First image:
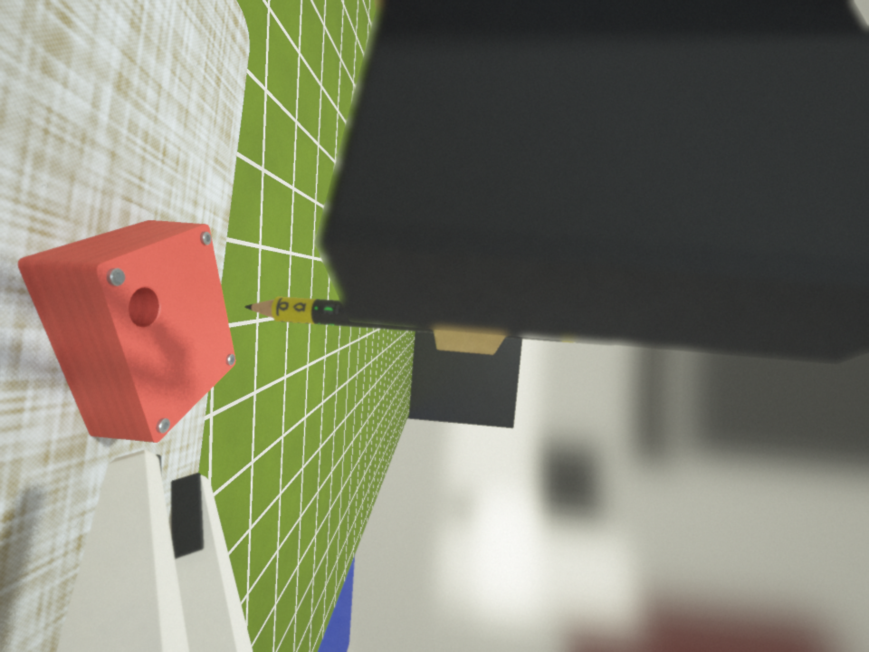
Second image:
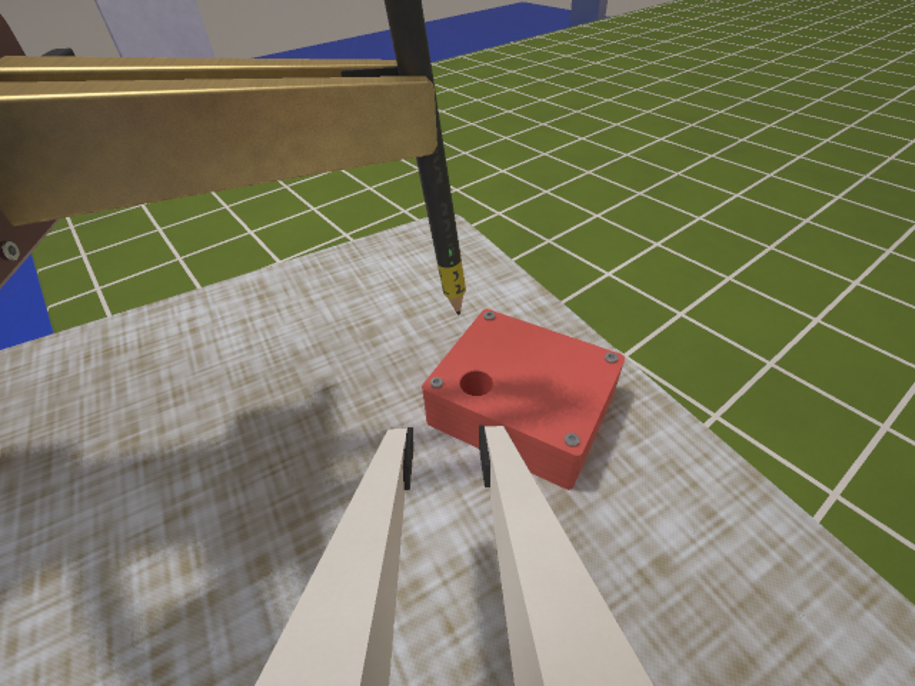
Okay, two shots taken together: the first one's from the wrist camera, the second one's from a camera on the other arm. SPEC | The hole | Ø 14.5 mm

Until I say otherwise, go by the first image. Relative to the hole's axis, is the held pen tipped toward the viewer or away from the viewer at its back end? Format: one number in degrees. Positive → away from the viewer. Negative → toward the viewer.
-6.1
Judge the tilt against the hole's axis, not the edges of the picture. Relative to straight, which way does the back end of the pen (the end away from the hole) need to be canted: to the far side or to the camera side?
Far side
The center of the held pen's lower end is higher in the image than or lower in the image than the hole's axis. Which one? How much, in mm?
3 mm higher
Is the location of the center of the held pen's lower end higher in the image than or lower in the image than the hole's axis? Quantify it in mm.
3 mm higher
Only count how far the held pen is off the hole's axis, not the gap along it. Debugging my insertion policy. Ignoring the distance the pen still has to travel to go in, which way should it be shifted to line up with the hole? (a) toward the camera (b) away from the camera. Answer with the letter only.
b
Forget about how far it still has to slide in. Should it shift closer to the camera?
No
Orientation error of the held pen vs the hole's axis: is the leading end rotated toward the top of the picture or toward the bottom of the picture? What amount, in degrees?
0.7° down
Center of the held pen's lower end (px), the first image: [245, 306]
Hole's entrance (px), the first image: [145, 307]
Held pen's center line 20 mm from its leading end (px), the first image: [300, 310]
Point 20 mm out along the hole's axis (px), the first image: [199, 311]
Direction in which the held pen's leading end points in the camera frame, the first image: [-0.99, -0.07, 0.15]
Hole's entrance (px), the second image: [476, 382]
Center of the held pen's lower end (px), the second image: [458, 314]
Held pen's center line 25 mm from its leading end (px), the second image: [449, 262]
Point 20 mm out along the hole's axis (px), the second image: [476, 350]
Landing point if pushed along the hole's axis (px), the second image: [461, 383]
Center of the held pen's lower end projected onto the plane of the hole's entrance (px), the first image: [133, 297]
